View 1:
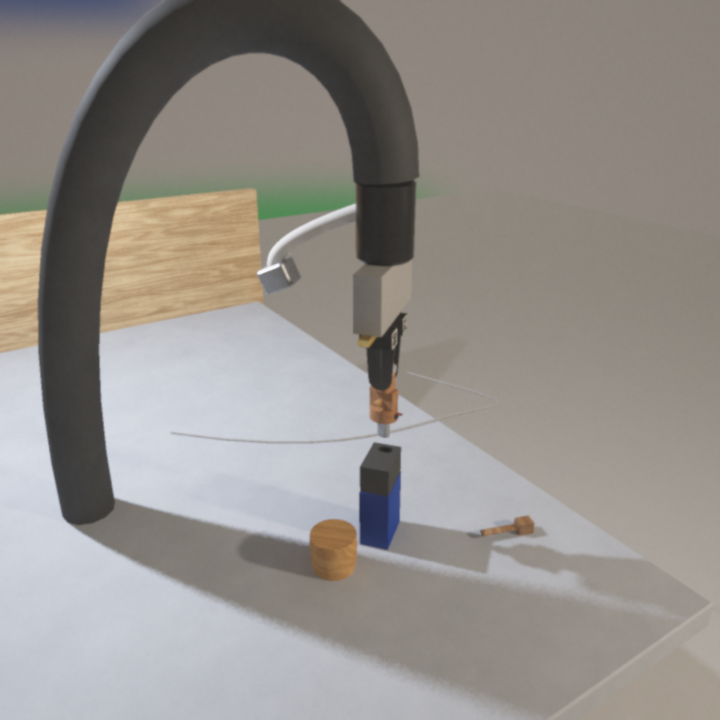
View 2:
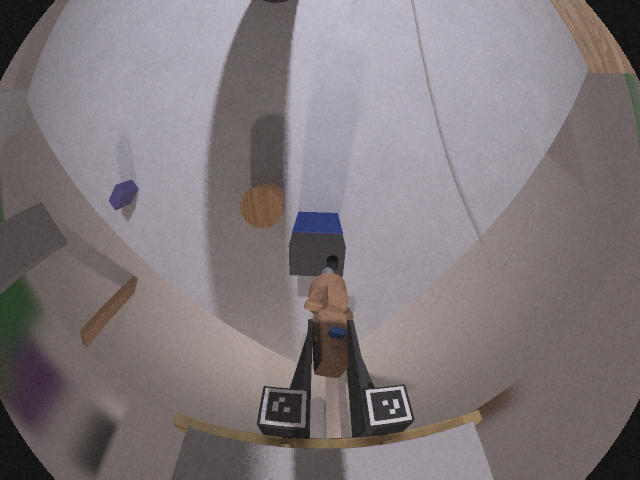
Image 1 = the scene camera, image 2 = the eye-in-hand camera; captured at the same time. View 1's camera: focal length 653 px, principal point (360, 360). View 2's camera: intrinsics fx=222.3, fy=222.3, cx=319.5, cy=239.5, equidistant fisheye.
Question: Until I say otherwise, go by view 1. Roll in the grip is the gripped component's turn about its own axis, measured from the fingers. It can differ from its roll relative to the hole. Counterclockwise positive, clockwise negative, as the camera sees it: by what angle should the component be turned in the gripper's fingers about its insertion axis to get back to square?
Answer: 17.4°

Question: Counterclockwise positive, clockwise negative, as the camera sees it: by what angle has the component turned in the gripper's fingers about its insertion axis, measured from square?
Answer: -17.4°

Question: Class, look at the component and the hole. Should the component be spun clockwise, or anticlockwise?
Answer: anticlockwise

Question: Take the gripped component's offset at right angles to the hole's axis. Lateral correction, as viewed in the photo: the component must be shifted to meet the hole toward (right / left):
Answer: Right

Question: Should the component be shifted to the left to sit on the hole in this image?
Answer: No

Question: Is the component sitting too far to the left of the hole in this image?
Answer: Yes

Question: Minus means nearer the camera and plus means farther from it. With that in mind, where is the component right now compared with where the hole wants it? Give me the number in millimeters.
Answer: -5.1 mm

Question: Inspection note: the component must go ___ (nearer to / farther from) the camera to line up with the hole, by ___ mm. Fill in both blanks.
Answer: Farther from, 5.1 mm
